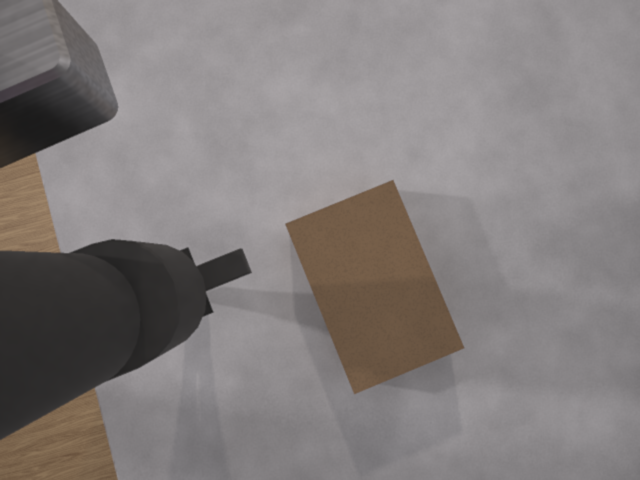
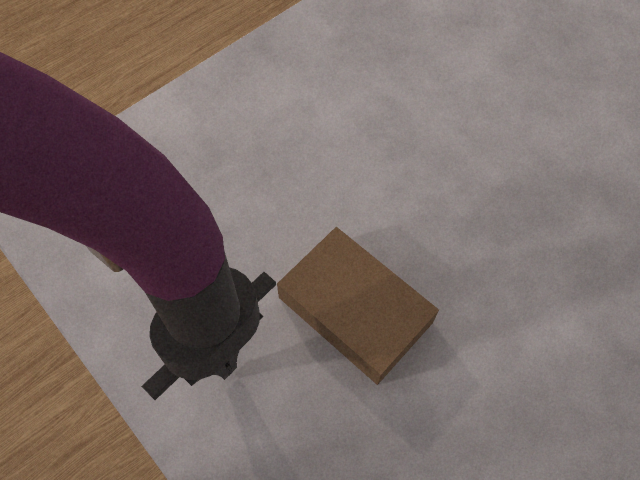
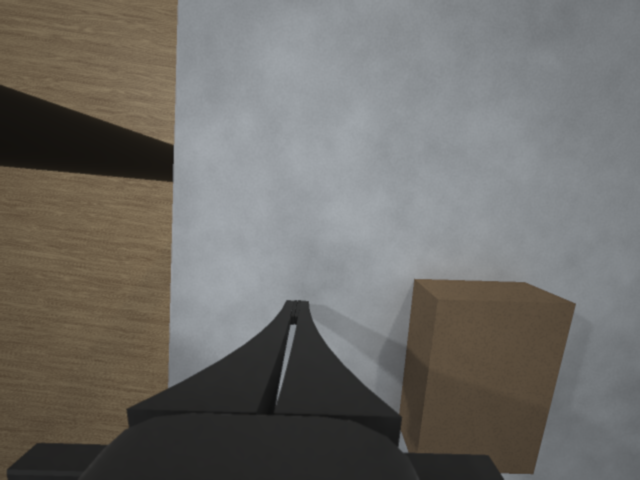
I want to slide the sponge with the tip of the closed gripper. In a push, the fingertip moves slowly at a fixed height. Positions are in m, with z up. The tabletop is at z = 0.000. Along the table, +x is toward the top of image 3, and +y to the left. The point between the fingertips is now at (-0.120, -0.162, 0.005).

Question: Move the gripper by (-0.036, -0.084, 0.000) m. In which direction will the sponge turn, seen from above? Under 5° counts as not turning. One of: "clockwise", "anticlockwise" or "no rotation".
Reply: no rotation

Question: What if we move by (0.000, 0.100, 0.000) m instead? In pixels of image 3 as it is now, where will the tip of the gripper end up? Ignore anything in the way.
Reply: (119, 304)

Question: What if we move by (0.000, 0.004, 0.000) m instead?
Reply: (290, 303)
